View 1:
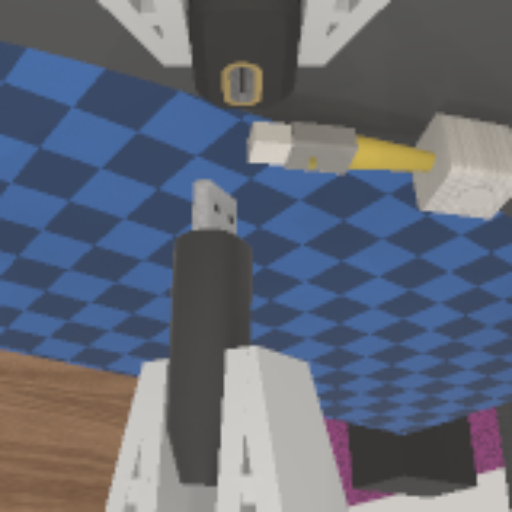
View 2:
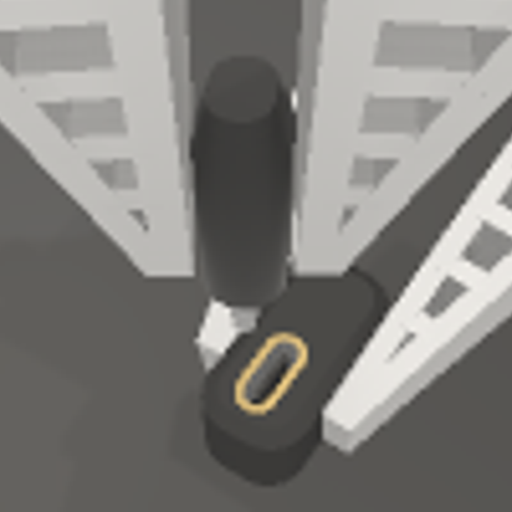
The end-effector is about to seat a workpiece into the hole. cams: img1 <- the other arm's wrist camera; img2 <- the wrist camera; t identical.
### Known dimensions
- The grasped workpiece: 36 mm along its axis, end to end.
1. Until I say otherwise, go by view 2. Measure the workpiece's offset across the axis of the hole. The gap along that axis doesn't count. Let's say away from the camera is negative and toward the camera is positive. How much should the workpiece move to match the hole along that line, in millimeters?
+2 mm

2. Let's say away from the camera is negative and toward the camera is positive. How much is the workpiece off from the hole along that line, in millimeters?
-2 mm

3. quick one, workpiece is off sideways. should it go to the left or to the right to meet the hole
to the right

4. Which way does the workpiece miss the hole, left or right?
left

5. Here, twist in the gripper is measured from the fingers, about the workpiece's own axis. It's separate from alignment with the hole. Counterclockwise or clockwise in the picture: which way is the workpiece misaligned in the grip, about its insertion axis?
clockwise

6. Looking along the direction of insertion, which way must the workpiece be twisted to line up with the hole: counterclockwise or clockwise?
clockwise

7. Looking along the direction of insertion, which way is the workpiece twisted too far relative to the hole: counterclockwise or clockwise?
counterclockwise

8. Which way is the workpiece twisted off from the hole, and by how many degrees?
Counterclockwise, 27°
